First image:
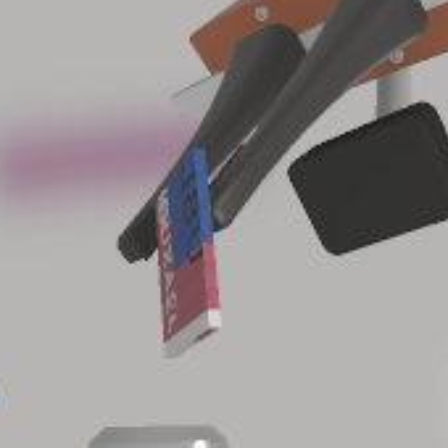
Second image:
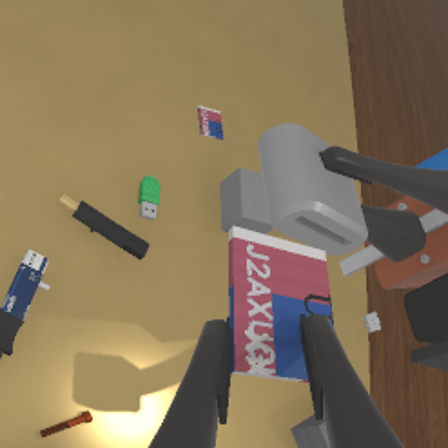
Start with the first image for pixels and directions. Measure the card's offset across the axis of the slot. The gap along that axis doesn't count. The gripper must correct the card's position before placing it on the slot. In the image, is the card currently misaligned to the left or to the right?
To the right
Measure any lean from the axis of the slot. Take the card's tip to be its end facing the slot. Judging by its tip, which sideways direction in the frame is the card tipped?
Right
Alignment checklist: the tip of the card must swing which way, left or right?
left
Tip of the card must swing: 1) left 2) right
1
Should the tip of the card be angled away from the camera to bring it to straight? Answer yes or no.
yes
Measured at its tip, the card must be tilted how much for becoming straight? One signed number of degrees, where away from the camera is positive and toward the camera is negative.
+5°
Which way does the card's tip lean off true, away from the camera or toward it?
Toward
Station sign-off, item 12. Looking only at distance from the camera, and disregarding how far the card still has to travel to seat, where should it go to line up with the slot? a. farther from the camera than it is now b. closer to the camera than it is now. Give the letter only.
b
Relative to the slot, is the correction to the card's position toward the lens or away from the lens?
Toward the lens
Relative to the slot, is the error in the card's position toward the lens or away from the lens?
Away from the lens
